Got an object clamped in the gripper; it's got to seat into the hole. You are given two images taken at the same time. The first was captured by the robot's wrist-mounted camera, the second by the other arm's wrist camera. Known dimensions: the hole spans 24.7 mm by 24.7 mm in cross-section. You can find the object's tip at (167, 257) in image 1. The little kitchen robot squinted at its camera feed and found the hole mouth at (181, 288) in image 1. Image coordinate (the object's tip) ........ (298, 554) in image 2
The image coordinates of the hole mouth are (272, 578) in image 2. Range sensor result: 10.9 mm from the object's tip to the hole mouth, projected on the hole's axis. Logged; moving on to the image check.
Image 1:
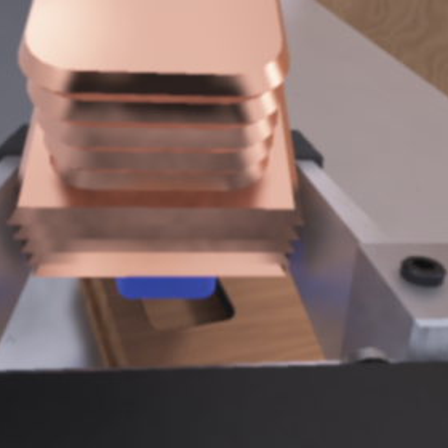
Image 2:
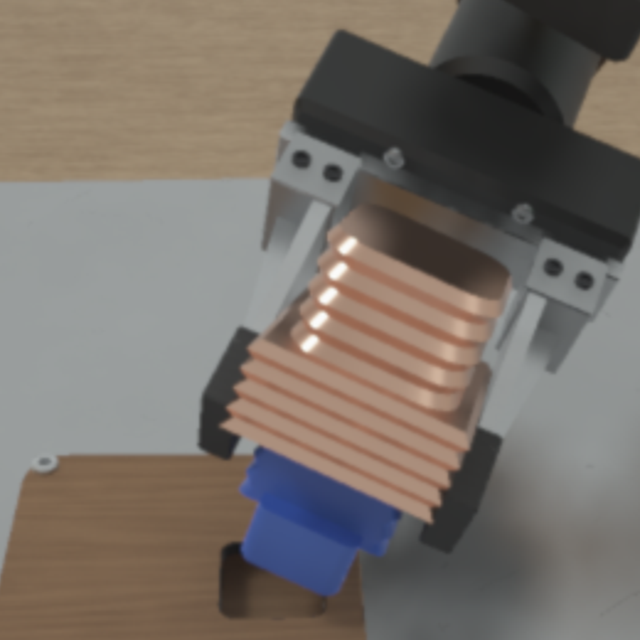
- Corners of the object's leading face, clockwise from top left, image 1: (126, 220), (210, 220), (212, 297), (119, 298)
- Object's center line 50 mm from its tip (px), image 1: (163, 128)
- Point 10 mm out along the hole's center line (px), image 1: (190, 264)
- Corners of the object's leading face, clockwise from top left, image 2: (267, 512), (353, 551), (331, 599), (238, 557)
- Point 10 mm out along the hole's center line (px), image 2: (272, 549)
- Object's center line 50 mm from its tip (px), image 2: (376, 371)
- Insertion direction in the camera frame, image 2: [-0.06, 0.70, 0.71]
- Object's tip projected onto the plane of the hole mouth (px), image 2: (298, 585)
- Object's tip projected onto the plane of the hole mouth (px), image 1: (157, 284)
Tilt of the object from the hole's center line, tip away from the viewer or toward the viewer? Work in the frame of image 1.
Away
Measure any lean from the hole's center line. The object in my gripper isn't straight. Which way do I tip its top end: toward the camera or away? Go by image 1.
Away from the camera.
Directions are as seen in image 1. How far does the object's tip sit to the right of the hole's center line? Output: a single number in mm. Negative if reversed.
-6.5
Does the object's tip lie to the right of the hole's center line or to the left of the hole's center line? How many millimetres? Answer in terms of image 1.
Left, 6.5 mm
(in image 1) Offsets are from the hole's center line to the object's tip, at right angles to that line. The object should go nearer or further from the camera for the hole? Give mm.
Further, 1.7 mm.
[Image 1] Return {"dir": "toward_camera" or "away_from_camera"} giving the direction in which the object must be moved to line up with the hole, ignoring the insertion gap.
{"dir": "away_from_camera"}
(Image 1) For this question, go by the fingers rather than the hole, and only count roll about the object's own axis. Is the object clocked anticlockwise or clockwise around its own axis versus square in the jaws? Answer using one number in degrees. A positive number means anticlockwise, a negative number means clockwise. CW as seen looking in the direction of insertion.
-1
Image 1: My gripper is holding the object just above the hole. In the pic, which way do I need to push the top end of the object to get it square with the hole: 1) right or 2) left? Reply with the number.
1
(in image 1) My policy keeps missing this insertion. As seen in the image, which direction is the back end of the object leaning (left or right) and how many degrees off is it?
Left, 9 degrees
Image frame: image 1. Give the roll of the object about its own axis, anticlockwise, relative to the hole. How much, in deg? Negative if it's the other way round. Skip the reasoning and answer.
-19
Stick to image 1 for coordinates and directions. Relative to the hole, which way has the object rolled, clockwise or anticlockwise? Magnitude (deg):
Clockwise, 19 degrees
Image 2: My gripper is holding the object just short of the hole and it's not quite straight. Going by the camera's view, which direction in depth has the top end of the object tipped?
Away from the camera
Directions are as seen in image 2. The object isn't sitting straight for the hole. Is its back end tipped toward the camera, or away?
Away
